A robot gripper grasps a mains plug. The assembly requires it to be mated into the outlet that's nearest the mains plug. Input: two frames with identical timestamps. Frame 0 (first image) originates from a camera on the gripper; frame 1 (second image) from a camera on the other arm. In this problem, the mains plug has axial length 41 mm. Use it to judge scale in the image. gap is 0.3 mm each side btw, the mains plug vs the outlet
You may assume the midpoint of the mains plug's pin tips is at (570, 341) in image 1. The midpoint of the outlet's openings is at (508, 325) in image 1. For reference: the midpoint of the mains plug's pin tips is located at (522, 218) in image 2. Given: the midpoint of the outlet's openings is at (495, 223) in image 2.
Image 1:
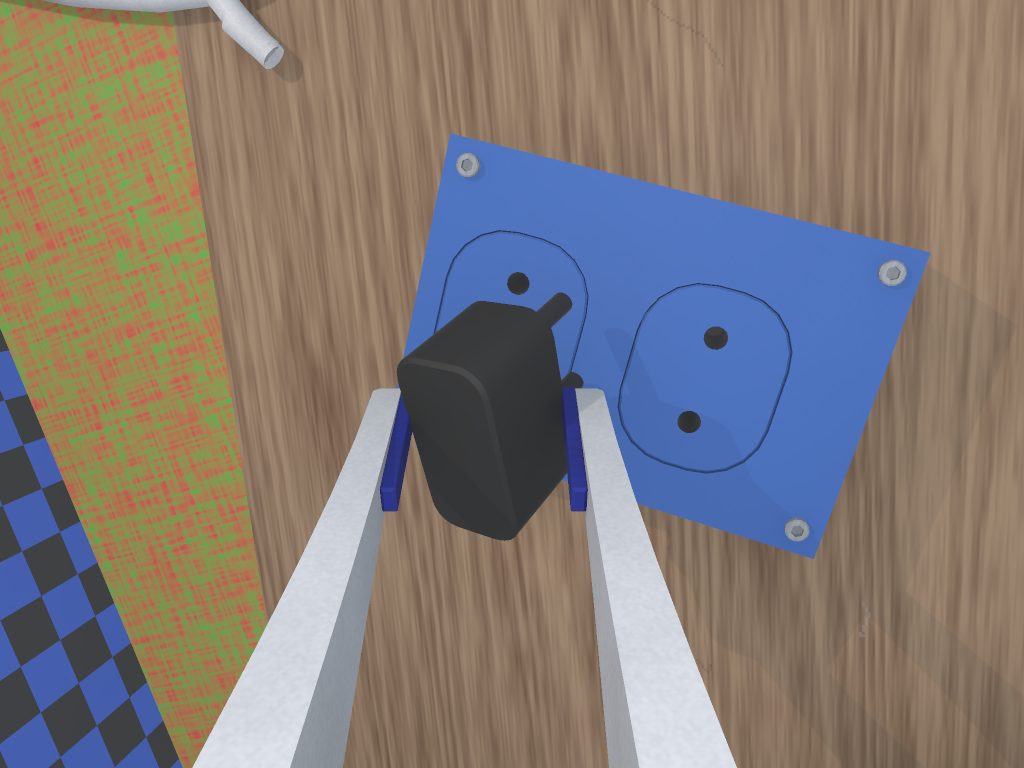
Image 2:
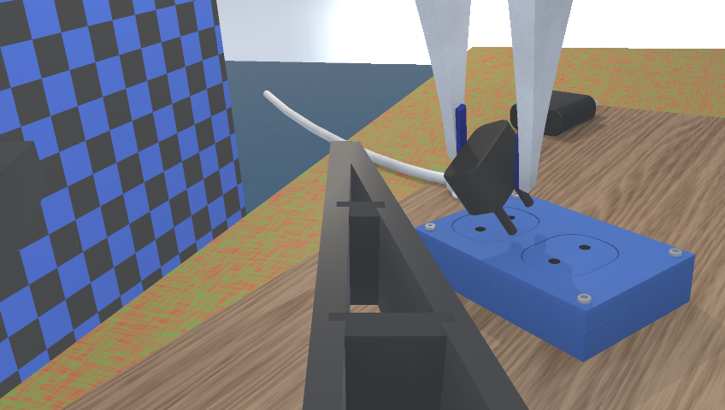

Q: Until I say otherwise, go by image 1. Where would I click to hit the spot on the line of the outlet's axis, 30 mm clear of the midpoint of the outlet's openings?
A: (471, 348)
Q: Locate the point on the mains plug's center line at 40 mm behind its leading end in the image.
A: (459, 452)
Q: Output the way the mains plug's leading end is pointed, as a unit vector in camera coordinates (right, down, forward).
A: [0.54, -0.52, 0.66]
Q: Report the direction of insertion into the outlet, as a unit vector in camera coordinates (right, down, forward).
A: [0.22, -0.21, 0.95]
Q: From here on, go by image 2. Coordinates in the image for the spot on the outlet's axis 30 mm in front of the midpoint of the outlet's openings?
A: (495, 162)
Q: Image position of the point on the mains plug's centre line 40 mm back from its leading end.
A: (476, 149)
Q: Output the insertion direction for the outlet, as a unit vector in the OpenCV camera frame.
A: [0.07, 0.92, 0.39]
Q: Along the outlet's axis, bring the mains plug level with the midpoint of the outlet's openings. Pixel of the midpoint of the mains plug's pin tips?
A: (521, 232)
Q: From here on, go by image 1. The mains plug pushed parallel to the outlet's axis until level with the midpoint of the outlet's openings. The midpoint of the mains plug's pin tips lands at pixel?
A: (574, 336)
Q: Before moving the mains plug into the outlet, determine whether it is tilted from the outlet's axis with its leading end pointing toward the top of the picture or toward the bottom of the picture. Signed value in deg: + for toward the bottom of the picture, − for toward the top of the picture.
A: -21
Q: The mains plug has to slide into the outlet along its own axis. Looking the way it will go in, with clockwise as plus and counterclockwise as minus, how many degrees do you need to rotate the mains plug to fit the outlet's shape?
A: +15°
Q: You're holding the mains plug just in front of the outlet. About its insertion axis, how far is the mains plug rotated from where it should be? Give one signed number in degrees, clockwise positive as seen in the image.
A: -15°
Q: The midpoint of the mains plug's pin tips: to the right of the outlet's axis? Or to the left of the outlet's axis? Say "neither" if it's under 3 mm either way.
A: right
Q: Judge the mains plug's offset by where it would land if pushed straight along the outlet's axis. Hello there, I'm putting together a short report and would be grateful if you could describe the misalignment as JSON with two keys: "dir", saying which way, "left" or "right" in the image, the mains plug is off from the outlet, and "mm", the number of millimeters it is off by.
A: {"dir": "right", "mm": 15}
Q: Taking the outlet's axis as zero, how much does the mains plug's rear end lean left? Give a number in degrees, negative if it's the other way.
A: +21
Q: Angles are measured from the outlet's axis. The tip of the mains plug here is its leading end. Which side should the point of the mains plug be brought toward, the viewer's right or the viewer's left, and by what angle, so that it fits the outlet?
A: The viewer's left, 21°
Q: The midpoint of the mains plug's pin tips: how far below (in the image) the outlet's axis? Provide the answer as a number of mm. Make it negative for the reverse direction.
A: +2
